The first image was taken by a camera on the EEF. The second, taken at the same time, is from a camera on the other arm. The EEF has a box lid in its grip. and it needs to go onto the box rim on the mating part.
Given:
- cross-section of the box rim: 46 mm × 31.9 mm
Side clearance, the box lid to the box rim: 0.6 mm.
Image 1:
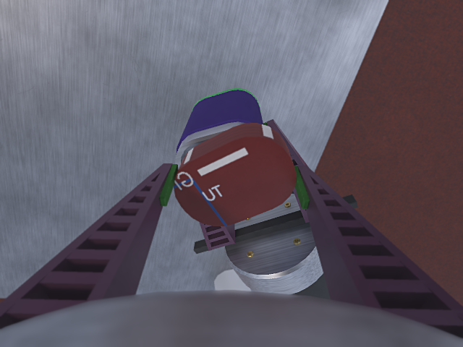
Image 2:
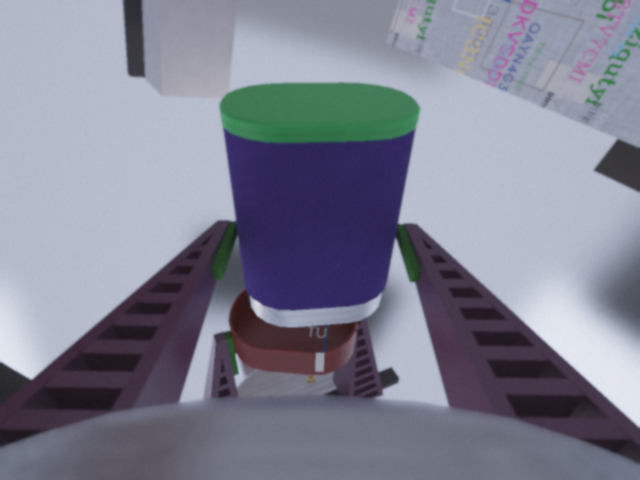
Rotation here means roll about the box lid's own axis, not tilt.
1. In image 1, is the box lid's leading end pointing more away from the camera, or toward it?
away
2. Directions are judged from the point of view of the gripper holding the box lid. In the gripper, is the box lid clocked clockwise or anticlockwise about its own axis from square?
anticlockwise
